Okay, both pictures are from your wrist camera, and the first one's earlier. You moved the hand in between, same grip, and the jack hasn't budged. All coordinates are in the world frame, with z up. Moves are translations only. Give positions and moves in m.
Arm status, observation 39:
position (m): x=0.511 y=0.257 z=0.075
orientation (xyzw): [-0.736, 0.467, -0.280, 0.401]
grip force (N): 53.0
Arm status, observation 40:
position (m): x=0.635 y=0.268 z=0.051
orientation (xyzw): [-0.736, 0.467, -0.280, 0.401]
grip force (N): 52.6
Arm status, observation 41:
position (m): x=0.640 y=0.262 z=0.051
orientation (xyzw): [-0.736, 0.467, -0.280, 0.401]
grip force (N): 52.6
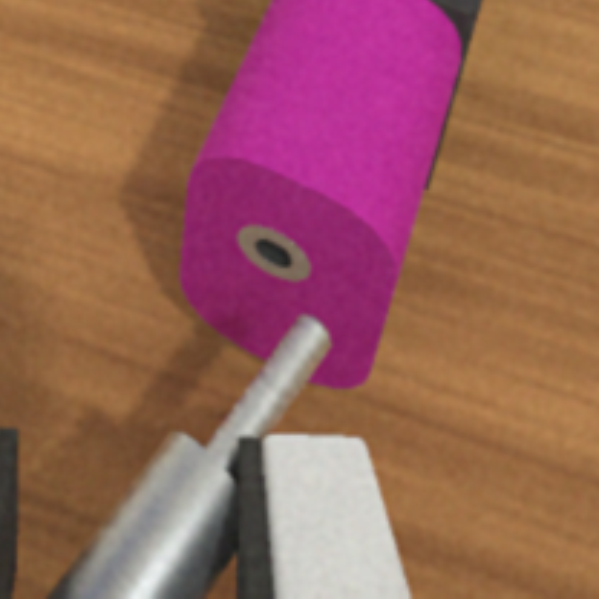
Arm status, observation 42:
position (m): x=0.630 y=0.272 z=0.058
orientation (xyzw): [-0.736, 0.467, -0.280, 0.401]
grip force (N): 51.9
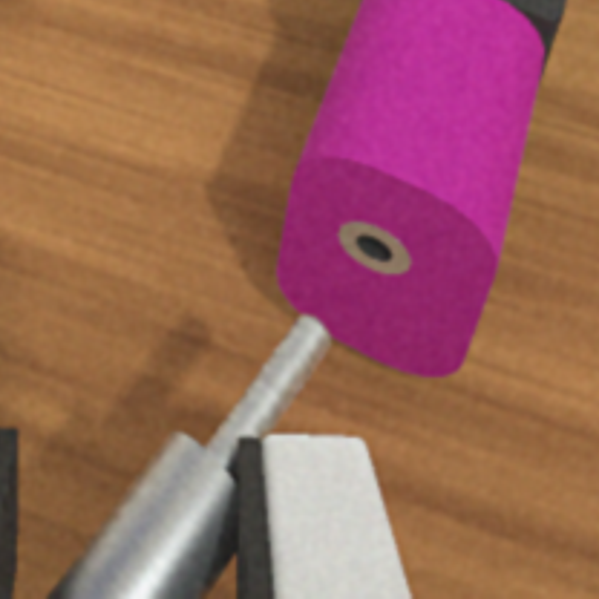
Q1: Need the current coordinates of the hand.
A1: x=0.630 y=0.272 z=0.058
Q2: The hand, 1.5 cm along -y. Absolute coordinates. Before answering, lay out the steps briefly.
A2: Now at x=0.630 y=0.272 z=0.058
Move by x=0.000 y=-0.015 z=0.000
x: 0.630 + 0.000 = 0.630
y: 0.272 - 0.015 = 0.257
z: 0.058 + 0.000 = 0.058
Answer: x=0.630 y=0.257 z=0.058
